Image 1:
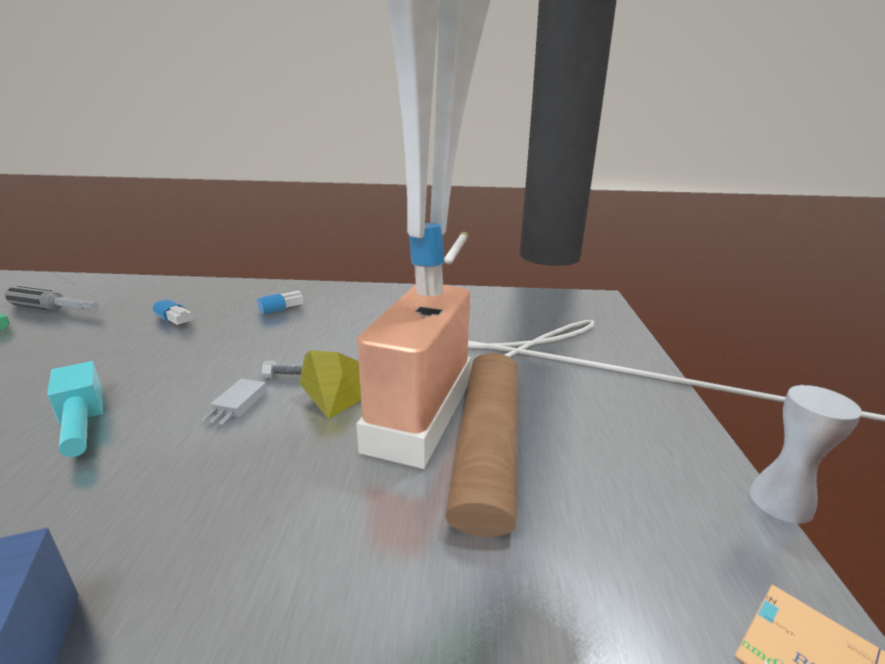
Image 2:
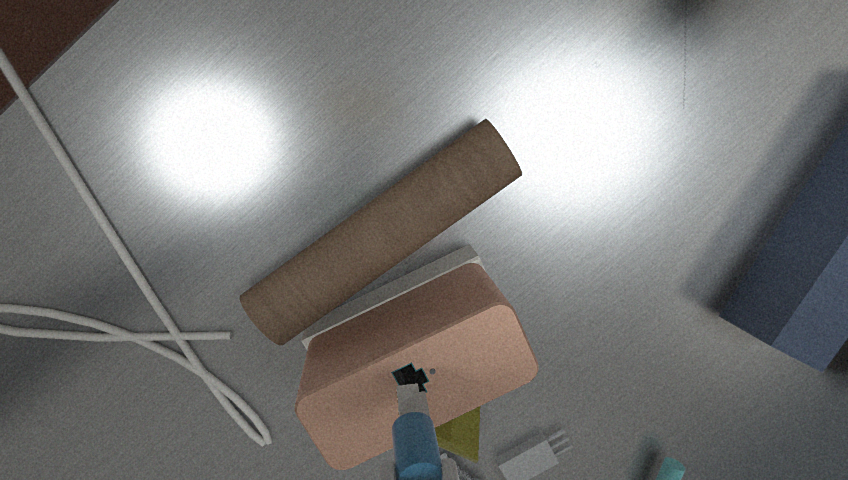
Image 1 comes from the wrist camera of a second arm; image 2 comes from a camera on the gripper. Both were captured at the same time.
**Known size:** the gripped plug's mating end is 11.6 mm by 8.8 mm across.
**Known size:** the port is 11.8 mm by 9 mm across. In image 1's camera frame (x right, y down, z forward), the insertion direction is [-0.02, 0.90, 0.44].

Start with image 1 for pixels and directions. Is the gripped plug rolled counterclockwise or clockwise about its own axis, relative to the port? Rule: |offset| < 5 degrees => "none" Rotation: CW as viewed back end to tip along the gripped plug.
Clockwise

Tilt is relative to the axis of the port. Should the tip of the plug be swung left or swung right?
It should be swung left.

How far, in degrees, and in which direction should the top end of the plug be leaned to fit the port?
5° to the right

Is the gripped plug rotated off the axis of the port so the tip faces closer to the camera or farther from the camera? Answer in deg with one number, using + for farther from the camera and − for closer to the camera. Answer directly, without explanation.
-4

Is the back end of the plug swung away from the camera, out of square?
Yes

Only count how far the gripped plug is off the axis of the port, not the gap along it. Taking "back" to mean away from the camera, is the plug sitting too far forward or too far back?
too far back
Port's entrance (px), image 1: (429, 310)
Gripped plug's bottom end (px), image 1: (430, 293)
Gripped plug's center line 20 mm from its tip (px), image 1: (427, 252)
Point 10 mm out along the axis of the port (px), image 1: (429, 291)
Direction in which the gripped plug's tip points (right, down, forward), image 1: [0.06, 0.93, 0.37]
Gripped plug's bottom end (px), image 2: (408, 399)
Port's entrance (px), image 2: (409, 382)
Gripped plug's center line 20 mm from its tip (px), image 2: (415, 447)
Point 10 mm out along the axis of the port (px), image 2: (412, 399)
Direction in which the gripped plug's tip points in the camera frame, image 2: [-0.13, -0.36, 0.93]
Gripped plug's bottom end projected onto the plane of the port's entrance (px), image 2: (405, 384)
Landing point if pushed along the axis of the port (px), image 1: (430, 309)

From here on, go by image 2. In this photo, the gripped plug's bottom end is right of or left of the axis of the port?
Left

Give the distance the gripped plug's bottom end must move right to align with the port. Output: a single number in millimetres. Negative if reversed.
1
